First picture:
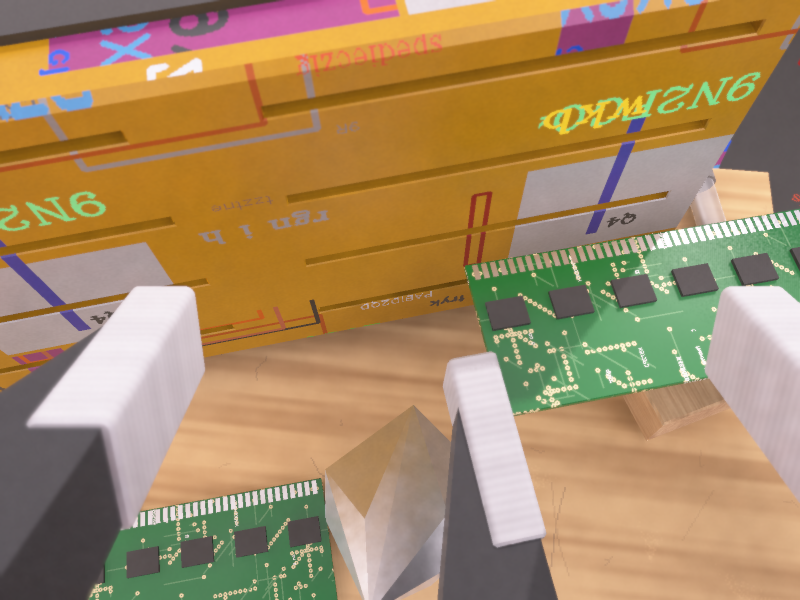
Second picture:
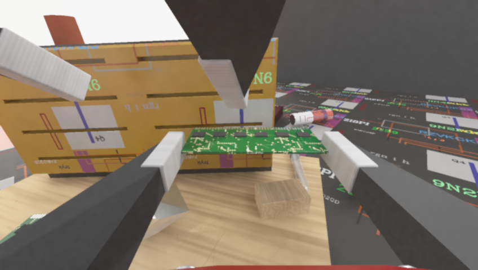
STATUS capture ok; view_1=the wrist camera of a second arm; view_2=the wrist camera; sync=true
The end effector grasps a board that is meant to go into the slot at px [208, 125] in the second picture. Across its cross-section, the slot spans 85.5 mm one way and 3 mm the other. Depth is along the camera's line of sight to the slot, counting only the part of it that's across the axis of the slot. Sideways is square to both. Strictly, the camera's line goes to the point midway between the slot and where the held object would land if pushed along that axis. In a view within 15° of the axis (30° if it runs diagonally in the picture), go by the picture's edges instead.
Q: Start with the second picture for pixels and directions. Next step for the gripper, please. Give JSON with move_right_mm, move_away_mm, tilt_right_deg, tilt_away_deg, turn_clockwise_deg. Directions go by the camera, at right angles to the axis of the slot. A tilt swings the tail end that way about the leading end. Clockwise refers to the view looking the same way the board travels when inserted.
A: {"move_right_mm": -32.7, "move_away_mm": 6.9, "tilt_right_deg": 0, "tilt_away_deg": 0, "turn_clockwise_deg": -2}
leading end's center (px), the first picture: (645,236)
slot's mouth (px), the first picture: (489,228)
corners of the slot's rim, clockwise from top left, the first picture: (308,259), (666,191), (662,199), (309,265)
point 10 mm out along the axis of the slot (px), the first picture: (501,266)
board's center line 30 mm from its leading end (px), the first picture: (694,358)
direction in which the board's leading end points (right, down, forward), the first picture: [-0.20, -0.88, 0.43]
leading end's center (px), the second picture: (251,128)
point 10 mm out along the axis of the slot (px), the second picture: (206,131)
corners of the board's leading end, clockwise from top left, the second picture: (196,127), (305,127), (305,129), (197,129)
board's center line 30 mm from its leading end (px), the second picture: (254,148)
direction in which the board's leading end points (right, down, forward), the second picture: [0.00, -0.44, 0.90]
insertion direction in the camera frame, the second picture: [0.00, -0.43, 0.90]
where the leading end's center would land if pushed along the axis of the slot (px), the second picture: (250,123)
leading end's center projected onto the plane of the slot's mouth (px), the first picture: (630,199)
